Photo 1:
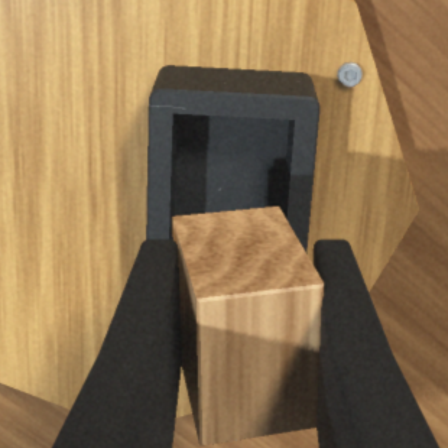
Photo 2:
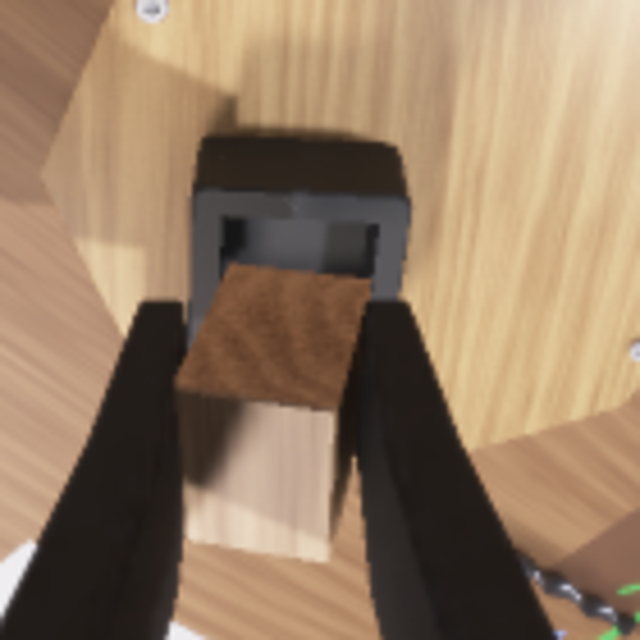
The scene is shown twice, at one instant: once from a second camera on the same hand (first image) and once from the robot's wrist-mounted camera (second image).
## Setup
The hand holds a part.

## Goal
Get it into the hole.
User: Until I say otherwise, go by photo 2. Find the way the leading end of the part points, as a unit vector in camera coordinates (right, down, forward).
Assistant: [0.21, -0.43, 0.88]
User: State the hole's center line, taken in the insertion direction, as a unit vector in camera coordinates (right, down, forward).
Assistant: [0.00, -0.45, 0.89]
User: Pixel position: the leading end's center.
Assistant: (299, 348)
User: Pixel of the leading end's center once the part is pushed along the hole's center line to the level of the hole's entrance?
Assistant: (297, 264)
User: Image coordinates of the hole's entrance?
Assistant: (294, 303)
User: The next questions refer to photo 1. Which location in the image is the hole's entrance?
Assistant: (229, 189)
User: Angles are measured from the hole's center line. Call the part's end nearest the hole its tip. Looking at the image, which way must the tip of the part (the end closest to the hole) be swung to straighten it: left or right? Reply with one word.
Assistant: right
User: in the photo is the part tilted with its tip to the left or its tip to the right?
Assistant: left
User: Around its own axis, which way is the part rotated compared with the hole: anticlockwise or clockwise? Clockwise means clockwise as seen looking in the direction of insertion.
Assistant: anticlockwise
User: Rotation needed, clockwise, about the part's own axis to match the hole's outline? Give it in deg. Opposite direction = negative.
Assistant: 3
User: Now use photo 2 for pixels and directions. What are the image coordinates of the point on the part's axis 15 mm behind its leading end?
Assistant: (269, 438)
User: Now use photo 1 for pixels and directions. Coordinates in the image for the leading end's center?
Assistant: (226, 275)
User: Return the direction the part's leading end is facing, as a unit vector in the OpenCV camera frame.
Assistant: [-0.21, -0.33, 0.92]
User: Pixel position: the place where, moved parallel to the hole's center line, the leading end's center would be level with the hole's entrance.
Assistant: (228, 222)
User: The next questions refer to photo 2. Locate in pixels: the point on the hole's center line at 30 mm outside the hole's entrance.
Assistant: (297, 472)
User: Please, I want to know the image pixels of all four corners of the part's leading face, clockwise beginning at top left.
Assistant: (231, 261), (371, 278), (362, 427), (235, 409)
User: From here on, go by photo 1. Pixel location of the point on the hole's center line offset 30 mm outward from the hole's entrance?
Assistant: (226, 289)
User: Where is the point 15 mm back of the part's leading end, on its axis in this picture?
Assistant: (249, 337)
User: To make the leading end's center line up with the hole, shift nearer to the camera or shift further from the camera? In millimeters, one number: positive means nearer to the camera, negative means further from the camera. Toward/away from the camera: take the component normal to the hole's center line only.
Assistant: 5.9
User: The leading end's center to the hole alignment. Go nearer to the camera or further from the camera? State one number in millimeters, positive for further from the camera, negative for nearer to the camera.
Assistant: -5.9
